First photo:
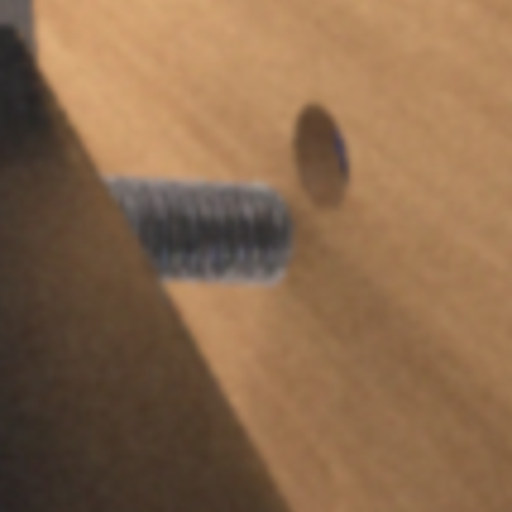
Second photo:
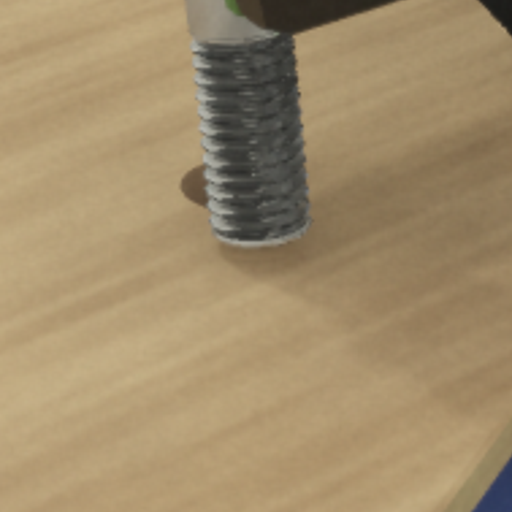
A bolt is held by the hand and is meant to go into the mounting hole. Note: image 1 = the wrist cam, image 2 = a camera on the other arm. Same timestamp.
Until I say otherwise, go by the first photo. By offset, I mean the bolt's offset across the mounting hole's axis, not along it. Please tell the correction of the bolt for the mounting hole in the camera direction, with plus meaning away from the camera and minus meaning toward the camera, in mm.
-7.8 mm
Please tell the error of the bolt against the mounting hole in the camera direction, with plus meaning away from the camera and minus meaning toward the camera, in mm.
+7.8 mm
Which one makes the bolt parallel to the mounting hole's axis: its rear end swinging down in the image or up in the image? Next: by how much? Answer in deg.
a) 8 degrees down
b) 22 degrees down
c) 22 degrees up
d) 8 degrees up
a
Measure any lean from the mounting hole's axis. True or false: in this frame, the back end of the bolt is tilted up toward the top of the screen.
True
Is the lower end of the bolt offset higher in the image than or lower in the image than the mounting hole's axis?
lower
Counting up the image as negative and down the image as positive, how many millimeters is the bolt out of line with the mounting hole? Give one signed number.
+5.4 mm
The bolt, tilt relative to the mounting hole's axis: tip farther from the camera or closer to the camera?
farther
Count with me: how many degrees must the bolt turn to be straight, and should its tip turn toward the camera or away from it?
6 degrees, toward the camera.
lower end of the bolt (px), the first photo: (269, 234)
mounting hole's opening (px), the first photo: (319, 156)
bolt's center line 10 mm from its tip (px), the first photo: (158, 229)
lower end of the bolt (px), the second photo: (261, 229)
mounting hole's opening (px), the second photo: (231, 184)
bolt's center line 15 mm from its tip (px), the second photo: (242, 43)
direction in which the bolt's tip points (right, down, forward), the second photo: [0.12, 0.91, 0.39]
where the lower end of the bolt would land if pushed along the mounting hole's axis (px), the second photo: (261, 244)
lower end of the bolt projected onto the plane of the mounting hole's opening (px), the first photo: (284, 232)
